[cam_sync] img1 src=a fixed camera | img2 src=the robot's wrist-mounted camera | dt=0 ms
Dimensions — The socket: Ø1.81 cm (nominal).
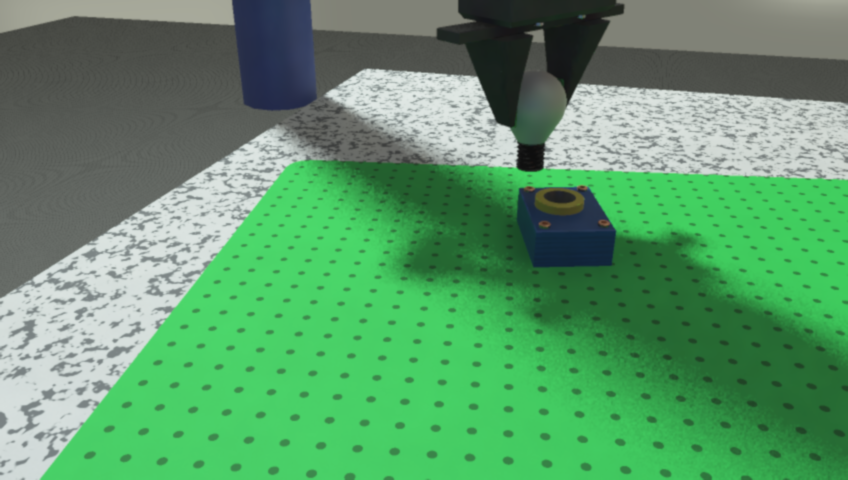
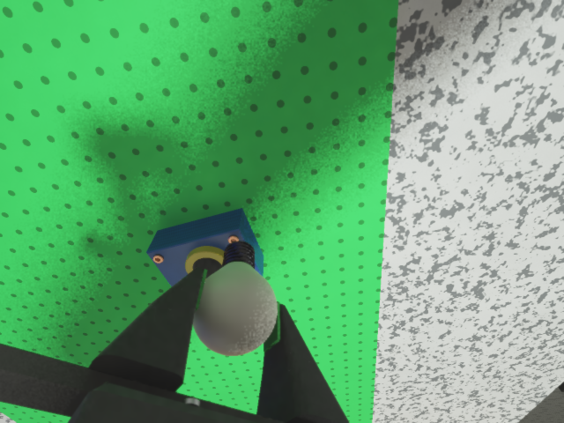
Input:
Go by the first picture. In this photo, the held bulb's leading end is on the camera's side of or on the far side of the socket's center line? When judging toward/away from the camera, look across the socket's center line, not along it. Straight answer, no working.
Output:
Far side

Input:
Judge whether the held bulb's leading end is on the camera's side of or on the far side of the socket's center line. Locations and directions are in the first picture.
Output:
Far side
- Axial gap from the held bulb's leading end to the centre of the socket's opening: 7.6 mm

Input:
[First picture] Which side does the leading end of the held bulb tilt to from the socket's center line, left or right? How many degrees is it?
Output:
Right, 1°
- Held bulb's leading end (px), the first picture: x=530, y=167
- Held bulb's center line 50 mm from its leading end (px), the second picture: x=233, y=331
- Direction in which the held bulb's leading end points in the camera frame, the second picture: [-0.07, -0.55, 0.83]
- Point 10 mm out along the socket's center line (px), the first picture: x=561, y=180
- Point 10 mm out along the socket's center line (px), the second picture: x=204, y=281

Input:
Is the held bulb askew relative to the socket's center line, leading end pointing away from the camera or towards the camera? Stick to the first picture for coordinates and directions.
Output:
Towards

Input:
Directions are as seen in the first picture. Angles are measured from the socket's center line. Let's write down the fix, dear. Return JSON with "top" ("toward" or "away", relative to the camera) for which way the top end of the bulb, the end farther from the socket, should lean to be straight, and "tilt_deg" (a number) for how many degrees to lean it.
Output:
{"top": "toward", "tilt_deg": 2}
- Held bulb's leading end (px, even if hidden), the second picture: x=239, y=251
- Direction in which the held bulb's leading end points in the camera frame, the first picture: [0.02, 0.91, 0.42]
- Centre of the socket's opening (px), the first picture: x=559, y=196
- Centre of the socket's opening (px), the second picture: x=208, y=268
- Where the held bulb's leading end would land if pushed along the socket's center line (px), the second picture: x=240, y=242
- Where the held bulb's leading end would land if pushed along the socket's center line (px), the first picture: x=529, y=179
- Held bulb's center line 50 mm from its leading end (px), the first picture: x=534, y=83

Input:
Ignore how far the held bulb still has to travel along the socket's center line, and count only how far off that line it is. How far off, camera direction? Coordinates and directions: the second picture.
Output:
24.4 mm too close to the camera.

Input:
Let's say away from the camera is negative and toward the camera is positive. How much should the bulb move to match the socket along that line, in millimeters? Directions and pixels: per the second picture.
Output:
-24.4 mm
